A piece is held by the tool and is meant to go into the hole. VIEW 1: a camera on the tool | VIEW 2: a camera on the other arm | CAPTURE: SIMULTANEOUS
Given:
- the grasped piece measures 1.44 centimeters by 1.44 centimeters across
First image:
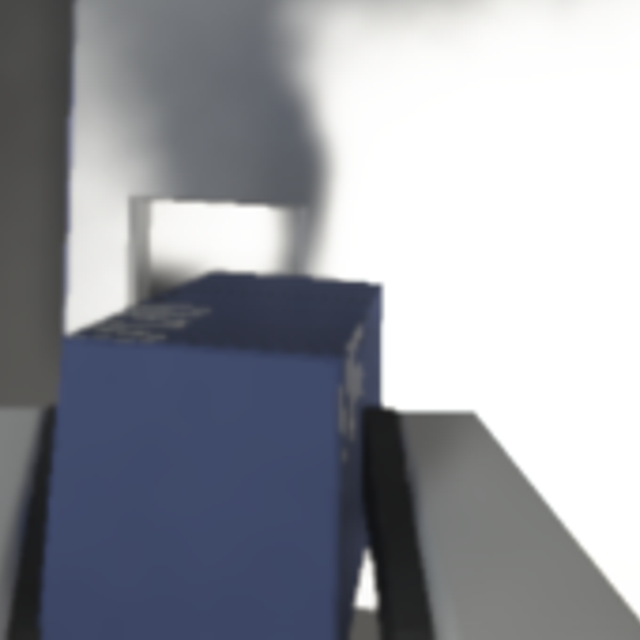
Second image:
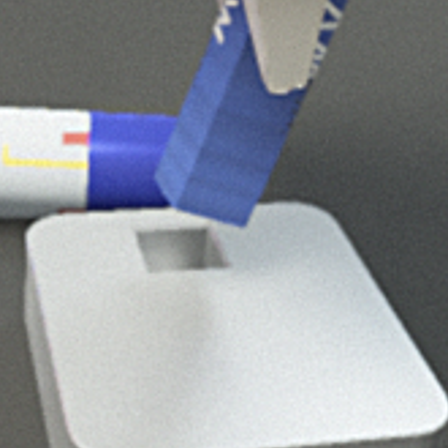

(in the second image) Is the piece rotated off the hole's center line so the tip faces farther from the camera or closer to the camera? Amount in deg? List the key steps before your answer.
If it were straight, the piece would be seen about 59° from end-on
It's seen about 72° from end-on
Its tail end leans 72 - 59 = 13° farther from the camera, so its tip points closer to the camera
Final answer: 13 degrees closer
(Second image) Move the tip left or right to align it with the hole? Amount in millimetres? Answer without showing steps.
2.7 mm left
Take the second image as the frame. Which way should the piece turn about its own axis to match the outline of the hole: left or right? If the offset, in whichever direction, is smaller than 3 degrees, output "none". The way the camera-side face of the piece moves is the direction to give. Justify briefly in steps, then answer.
Across its tip, its midline runs from (163, 194) to (232, 212)
Matched to the hole, that would run from (163, 193) to (233, 213)
So it's rolled about 1° right
Final answer: none
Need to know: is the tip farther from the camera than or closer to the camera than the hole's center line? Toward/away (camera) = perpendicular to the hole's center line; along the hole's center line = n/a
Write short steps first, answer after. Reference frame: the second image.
The second image: tip at (198, 203), hole at (180, 246)
The first image: tip at (296, 369), hole at (214, 288)
Let g be the gap along the axis, d the offset away from the second image's camera, and s the offset to the right in the second image
s ≈ 2.7 mm
In the second image it looks 8.2 mm out along the axis: 0.84 g + 0.54 d = 8.2
In the first image it looks 7.7 mm across the axis (right is positive): -0.99 d + 0.15 s = 7.7
Solving: g = 14.5 mm, d = -7.4 mm
Final answer: Closer
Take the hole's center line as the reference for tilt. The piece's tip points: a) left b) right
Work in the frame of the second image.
a
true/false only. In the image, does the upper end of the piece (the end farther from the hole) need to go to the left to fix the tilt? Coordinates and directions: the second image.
true
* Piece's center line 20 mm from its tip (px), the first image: (262, 414)
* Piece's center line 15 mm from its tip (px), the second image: (230, 129)
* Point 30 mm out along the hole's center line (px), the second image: (193, 107)
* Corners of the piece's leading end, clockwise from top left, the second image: (153, 178), (221, 196), (245, 229), (174, 210)
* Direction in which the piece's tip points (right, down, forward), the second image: [-0.36, 0.86, 0.36]
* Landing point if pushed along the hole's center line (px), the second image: (191, 268)
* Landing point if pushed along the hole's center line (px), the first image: (298, 289)
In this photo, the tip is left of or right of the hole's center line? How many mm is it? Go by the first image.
7.8 mm right
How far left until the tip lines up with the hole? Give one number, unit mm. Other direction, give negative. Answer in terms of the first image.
+7.8
